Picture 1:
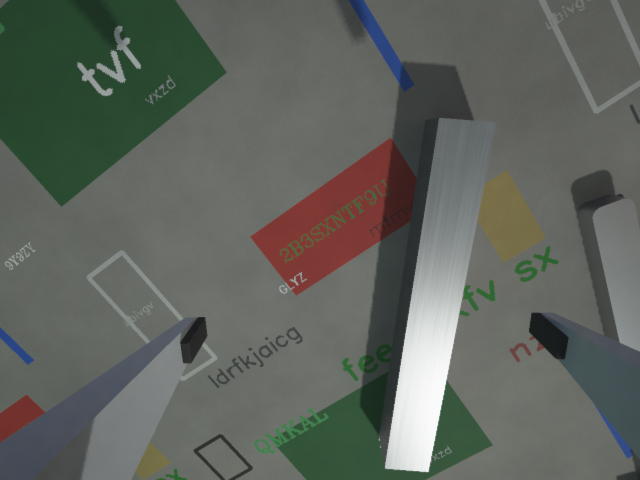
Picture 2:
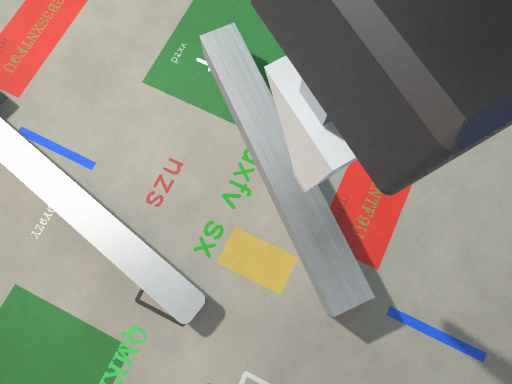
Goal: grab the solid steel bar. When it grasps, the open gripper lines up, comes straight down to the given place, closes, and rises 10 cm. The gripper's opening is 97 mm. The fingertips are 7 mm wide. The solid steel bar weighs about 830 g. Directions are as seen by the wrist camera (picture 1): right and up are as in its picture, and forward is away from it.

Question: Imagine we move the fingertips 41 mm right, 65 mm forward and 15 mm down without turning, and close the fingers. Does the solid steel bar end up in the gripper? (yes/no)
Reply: no

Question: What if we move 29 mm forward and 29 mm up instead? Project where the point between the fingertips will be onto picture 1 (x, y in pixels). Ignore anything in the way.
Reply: (356, 230)

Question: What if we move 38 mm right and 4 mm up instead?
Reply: (493, 310)

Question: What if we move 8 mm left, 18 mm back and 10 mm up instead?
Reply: (344, 302)
